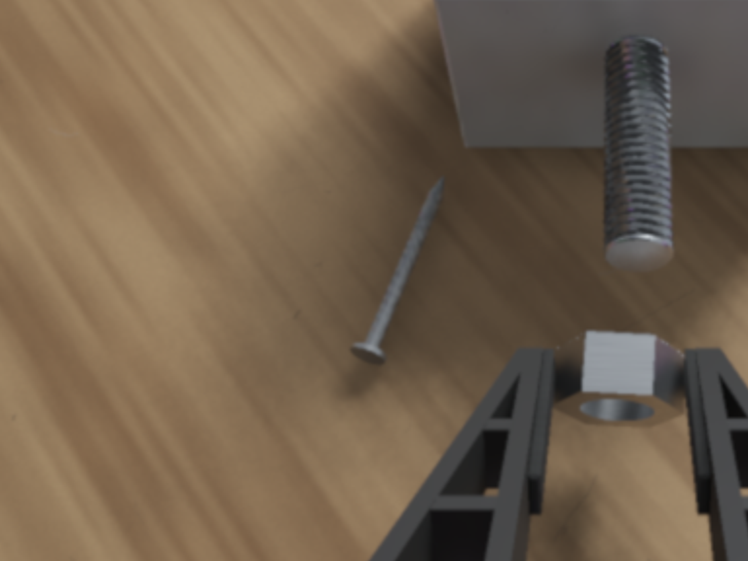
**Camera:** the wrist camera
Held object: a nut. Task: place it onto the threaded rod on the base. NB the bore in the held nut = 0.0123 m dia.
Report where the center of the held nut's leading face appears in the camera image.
(620, 352)
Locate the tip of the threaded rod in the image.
(638, 256)
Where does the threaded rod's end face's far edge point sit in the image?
(638, 272)
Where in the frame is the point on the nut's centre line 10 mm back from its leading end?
(617, 409)
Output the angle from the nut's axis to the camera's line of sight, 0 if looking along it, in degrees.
71
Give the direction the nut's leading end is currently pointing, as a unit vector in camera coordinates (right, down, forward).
[0.06, -0.92, 0.39]
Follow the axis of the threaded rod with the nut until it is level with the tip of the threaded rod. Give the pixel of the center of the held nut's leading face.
(620, 284)
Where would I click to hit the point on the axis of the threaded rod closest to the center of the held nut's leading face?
(639, 326)
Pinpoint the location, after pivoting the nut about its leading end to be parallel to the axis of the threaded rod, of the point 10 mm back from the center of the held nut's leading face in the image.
(620, 407)
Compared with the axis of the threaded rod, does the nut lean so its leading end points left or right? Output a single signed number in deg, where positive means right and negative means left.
+3
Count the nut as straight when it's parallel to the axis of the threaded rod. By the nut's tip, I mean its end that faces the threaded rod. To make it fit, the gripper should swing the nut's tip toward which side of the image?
Left
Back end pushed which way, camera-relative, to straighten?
Toward the camera.
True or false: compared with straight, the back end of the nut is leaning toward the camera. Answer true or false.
false
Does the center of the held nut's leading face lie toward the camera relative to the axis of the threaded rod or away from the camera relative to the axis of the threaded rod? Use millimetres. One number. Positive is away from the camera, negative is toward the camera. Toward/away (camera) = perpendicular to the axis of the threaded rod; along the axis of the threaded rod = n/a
+10.0
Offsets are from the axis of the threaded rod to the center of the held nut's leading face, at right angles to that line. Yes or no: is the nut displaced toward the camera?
No
